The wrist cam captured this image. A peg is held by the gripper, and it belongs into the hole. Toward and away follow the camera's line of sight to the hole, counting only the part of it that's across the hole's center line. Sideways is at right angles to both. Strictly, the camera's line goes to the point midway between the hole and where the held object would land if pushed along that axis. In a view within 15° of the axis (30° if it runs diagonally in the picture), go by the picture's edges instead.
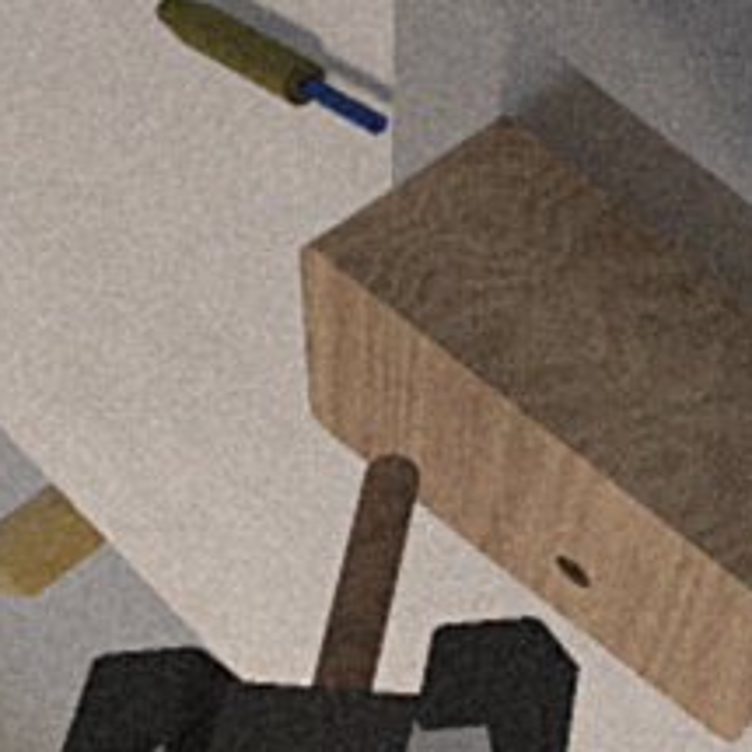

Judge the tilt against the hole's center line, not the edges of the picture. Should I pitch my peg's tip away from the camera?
No.

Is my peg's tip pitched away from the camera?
Yes.

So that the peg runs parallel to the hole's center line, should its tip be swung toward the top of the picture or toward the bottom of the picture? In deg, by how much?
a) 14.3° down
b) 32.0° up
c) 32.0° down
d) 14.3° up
c

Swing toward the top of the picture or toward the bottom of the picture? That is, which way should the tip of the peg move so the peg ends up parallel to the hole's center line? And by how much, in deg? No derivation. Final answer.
Down, 32.0°

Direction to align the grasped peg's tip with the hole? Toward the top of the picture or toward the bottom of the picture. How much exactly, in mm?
Down, 20.4 mm

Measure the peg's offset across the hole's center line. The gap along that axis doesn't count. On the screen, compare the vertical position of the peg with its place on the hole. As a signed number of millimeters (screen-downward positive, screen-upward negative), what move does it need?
+20.4 mm

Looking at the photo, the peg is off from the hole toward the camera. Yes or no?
Yes

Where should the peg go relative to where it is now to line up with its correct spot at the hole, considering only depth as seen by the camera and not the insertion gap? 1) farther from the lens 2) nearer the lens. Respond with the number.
1

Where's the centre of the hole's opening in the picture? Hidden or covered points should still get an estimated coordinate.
x=573, y=572

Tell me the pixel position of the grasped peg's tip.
x=397, y=457

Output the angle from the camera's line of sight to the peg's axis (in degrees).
59.4°

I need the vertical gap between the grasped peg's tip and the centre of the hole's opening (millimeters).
14.1 mm

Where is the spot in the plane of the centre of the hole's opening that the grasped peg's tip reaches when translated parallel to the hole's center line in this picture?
x=509, y=366

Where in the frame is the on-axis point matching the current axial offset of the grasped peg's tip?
x=481, y=661
